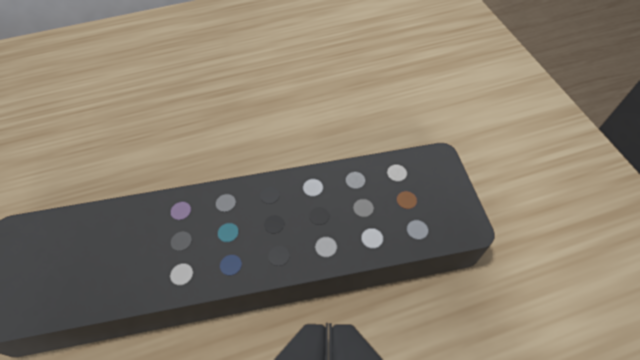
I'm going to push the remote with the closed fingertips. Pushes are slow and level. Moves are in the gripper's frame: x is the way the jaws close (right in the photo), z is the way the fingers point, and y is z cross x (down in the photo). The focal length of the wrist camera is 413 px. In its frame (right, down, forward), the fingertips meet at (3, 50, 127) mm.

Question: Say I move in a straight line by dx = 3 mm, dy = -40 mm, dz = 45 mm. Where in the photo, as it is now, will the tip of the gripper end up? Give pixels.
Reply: (336, 178)

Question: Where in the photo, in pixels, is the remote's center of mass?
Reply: (244, 241)

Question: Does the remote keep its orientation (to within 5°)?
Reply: No

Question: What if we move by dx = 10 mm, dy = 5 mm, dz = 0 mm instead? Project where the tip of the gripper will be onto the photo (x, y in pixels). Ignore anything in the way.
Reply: (362, 355)

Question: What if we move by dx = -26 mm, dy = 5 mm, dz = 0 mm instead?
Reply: (244, 354)

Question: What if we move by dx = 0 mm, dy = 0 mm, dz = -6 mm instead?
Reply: (328, 355)

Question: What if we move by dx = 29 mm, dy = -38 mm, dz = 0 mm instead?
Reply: (431, 227)

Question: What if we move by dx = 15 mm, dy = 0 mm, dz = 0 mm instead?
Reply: (377, 342)

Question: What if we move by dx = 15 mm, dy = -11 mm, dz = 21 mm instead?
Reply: (373, 277)
